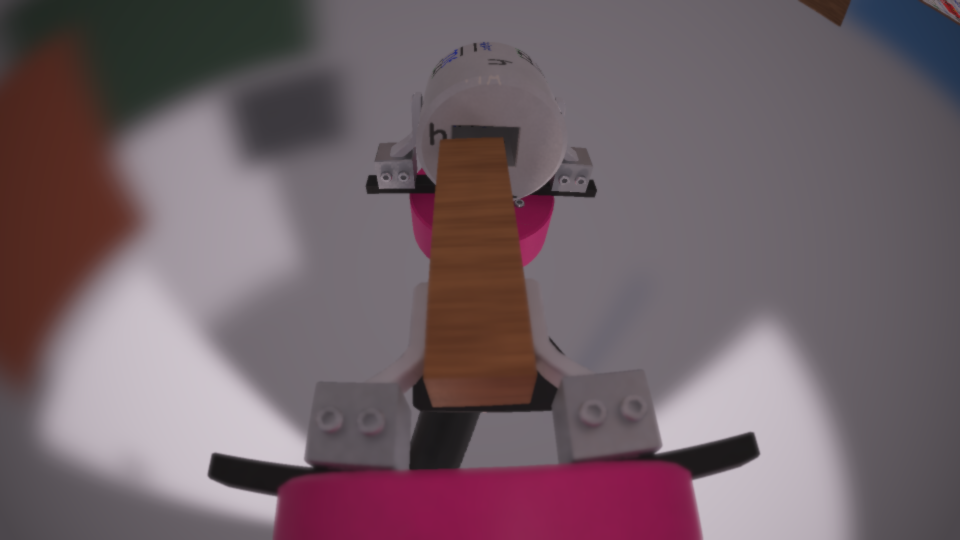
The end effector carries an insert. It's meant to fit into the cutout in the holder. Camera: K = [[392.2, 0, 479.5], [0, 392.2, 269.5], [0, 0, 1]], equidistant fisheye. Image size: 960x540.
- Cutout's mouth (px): (484, 147)
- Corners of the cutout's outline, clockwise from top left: (451, 126), (519, 128), (514, 167), (451, 165)
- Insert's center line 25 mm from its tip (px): (473, 200)
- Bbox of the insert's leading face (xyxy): [439, 137, 503, 174]
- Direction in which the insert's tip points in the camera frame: [-0.03, -0.75, 0.66]
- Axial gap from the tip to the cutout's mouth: 2.3 mm
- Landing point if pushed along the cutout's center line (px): (472, 152)
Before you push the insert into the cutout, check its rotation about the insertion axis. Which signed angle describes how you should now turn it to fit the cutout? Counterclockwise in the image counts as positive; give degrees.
-3.7°
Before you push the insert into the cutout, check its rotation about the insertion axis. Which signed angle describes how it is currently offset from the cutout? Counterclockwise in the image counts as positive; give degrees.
+3.7°
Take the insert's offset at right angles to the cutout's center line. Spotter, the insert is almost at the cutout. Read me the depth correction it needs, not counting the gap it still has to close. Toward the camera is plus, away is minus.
+2.0 mm
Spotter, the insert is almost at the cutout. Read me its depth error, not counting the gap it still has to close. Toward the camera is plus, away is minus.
-2.0 mm
